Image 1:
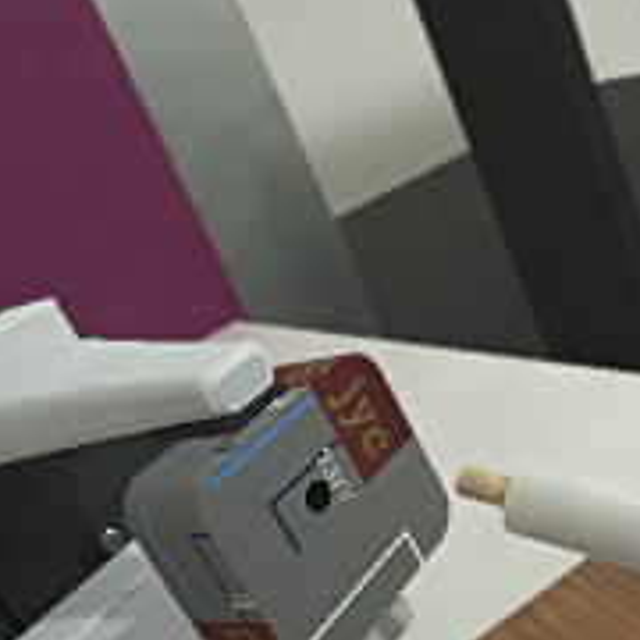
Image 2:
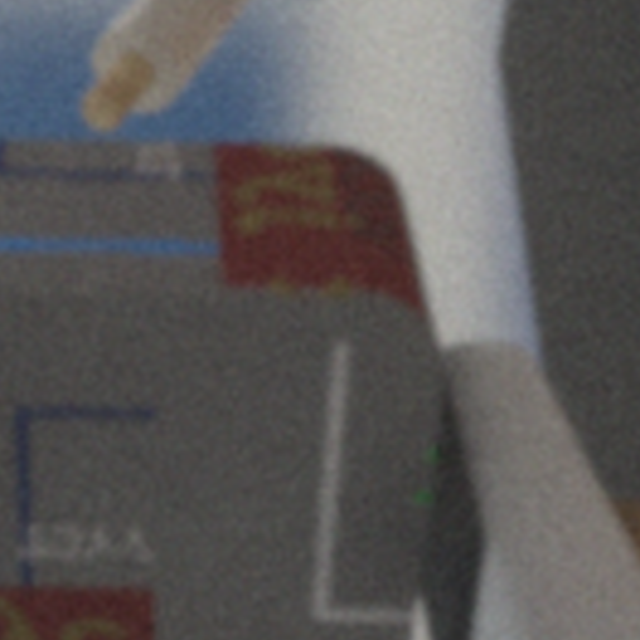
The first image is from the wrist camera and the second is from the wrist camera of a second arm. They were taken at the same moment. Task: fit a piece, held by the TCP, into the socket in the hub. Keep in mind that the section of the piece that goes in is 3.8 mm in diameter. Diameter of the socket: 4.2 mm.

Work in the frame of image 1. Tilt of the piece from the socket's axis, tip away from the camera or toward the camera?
toward
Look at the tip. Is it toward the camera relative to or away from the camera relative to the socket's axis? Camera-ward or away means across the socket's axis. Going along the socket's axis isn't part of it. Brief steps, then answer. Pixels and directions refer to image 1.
Image 1: tip at [463, 480], socket at [318, 496]
Image 2: tip at [100, 112], socket at [102, 324]
Let g be the gap along the axis, d the offset away from image 1's camera, and s the offset downward in image 1
s ≈ -0.8 mm
In image 1 it looks 17.0 mm out along the axis: 0.65 g + 0.76 d = 17.0
In image 2 it looks 17.9 mm out along the axis: 0.64 g - 0.6 d + 0.48 s = 17.9
Solving: g = 27.5 mm, d = -1.1 mm
Answer: toward
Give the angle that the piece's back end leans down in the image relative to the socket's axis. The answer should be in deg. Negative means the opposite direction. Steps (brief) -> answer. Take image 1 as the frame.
Tip at [463, 480]
20 mm back along its center line: [611, 521]
If it were straight, that would be at [597, 470]
The difference has a component of 53.0 px down in the image
At about 8.92 px/mm, that's 53.0 / 8.92 = 5.9 mm
Its back end leans asin(5.9 / 20) = 17° that way, so its tip points up in the image
Answer: 17
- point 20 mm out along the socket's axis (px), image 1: [425, 489]
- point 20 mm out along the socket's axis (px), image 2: [112, 165]
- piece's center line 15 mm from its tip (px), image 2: [164, 36]
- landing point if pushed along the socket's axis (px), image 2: [83, 319]
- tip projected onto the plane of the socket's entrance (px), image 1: [312, 491]
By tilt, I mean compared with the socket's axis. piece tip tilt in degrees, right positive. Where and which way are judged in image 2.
-22
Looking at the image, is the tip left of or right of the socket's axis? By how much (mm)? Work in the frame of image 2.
1.3 mm left
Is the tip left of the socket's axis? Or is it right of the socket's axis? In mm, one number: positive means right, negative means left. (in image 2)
-1.3
